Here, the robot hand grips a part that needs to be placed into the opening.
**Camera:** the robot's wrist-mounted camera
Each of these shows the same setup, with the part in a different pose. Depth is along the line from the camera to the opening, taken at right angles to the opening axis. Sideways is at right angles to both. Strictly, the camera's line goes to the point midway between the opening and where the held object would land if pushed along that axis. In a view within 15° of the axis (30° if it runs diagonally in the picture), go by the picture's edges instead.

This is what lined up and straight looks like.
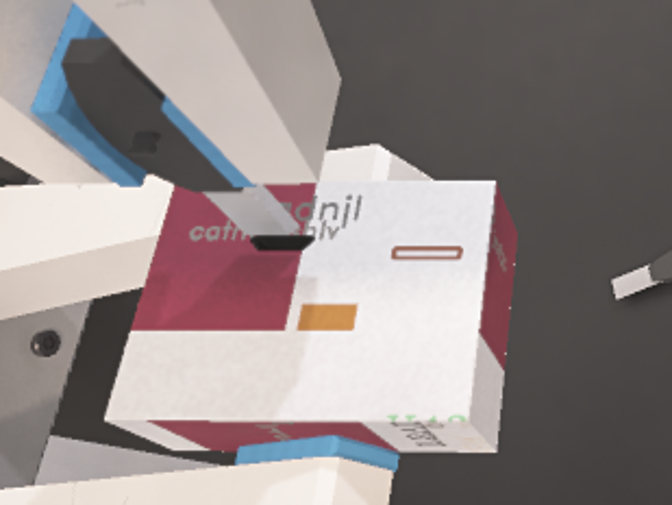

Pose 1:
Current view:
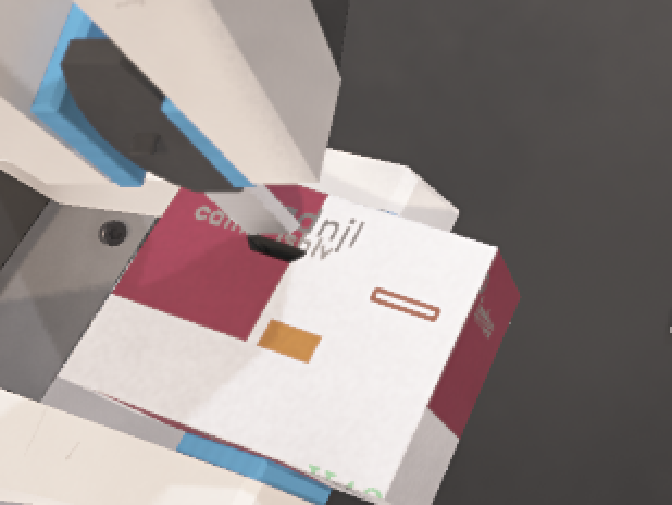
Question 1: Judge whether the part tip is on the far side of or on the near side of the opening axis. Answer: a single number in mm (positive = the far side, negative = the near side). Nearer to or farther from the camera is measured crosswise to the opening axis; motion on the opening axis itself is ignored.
1
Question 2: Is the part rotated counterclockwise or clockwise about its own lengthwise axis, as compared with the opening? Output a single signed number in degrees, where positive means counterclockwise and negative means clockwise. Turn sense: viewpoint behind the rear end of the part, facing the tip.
18
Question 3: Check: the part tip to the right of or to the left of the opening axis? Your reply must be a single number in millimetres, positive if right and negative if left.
1
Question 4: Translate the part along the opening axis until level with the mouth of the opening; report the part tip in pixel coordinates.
(276,235)
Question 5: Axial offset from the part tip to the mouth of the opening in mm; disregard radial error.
2 mm

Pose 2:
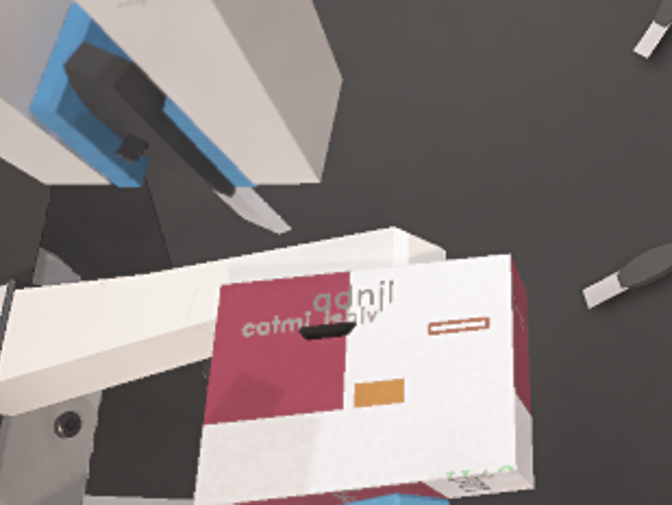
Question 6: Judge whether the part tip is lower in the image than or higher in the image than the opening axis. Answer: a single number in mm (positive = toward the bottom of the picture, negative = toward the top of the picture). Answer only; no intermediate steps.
-6
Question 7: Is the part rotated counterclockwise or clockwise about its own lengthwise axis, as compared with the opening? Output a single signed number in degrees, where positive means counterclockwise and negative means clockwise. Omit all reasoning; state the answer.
-29
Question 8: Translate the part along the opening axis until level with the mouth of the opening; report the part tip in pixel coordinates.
(329,287)
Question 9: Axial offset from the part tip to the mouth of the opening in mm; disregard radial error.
22 mm

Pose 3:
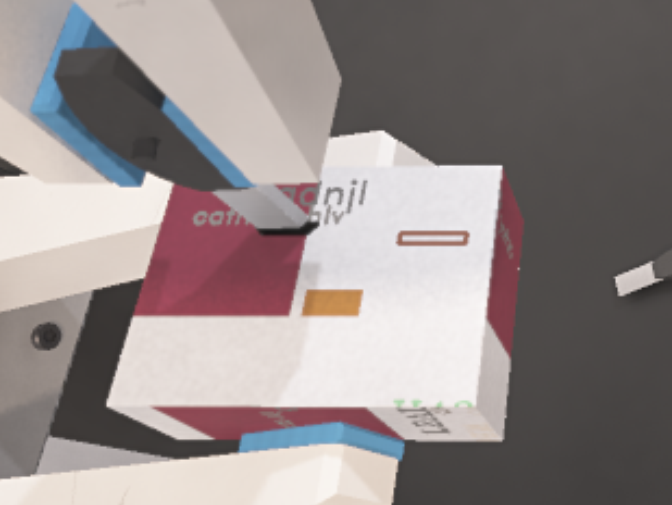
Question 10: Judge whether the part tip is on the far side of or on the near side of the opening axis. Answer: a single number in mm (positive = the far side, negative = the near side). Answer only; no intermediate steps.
0
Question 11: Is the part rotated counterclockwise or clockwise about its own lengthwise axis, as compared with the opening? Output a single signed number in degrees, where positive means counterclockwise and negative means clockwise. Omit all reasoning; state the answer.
1
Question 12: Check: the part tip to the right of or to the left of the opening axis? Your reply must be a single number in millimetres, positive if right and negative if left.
0
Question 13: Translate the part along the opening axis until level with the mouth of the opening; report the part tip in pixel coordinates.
(285,229)
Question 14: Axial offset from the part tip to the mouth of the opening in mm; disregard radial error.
2 mm

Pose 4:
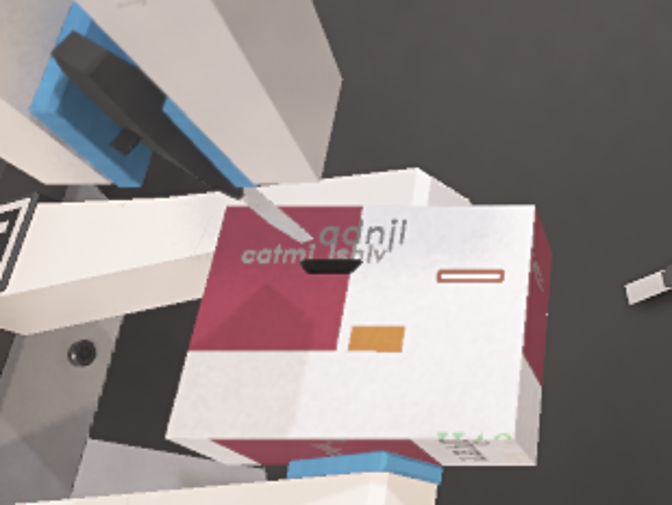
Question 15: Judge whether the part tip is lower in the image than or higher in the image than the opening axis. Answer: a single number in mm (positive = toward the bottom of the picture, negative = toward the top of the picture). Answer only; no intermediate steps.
-1
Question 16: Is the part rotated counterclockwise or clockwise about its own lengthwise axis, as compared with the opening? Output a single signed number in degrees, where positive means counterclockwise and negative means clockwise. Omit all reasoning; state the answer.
-30
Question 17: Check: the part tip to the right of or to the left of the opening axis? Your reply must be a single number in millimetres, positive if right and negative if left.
-2
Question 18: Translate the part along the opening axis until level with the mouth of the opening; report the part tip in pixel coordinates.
(318,261)
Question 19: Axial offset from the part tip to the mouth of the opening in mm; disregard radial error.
9 mm

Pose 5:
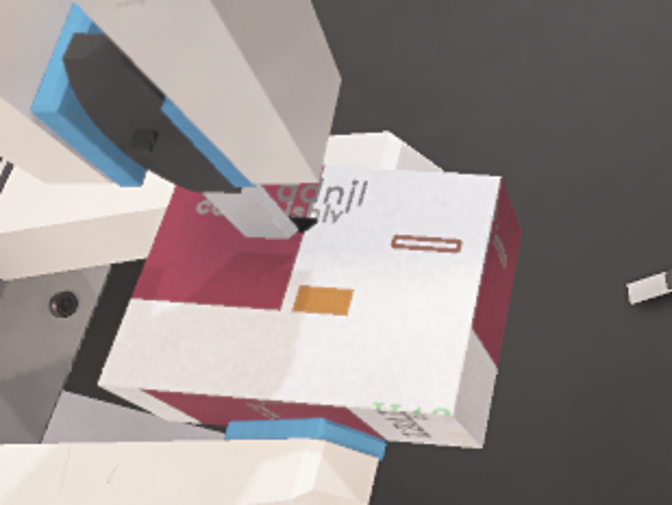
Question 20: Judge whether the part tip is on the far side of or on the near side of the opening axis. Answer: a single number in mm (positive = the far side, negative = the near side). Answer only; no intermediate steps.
-2
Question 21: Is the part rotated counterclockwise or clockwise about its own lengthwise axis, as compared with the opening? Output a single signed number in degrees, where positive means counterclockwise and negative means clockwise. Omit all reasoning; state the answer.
2
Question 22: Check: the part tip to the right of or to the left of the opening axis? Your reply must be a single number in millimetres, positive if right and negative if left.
-2
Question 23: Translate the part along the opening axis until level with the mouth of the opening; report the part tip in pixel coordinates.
(278,244)
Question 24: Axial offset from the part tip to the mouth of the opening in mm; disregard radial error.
3 mm

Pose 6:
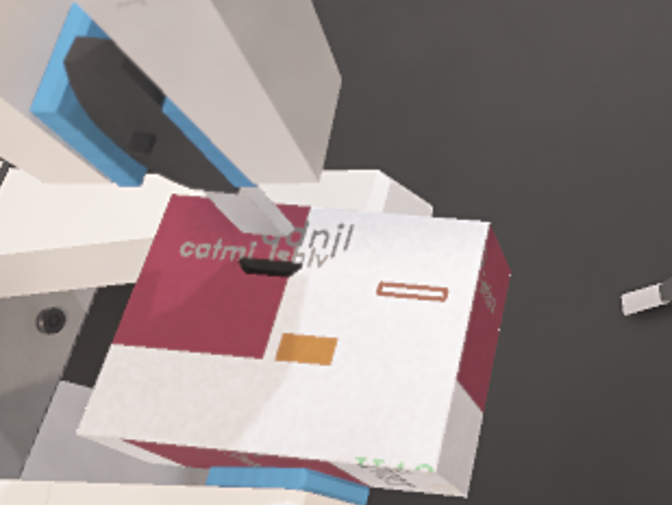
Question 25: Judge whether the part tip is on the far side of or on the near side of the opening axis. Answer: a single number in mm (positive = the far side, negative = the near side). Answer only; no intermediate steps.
1
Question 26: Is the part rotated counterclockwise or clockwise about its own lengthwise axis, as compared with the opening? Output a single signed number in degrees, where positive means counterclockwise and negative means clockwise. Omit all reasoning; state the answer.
-1
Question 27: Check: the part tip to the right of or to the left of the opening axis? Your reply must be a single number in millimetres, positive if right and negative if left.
2
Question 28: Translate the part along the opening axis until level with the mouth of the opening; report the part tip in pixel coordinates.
(279,244)
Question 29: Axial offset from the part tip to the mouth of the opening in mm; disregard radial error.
4 mm

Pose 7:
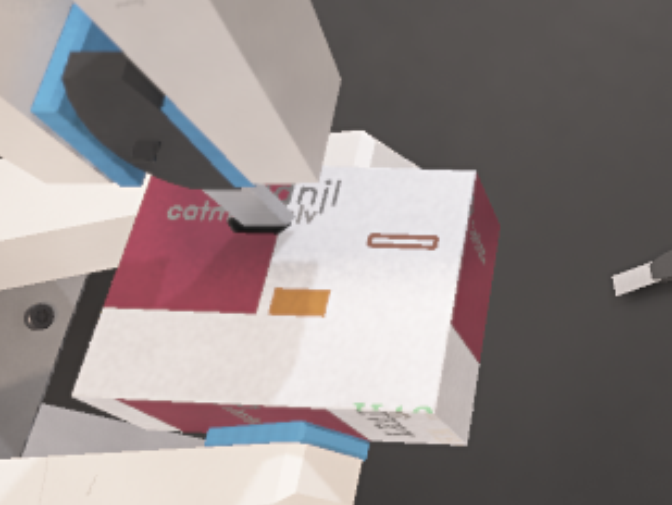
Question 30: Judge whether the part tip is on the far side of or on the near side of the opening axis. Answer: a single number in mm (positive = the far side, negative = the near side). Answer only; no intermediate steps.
-1
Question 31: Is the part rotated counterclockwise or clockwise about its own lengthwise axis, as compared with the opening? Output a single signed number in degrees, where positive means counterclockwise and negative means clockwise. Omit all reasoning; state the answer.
2
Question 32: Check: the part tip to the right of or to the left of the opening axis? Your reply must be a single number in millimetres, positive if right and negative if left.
1
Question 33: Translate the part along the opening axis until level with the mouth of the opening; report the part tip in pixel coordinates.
(272,227)
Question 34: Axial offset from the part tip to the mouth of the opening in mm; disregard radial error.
2 mm
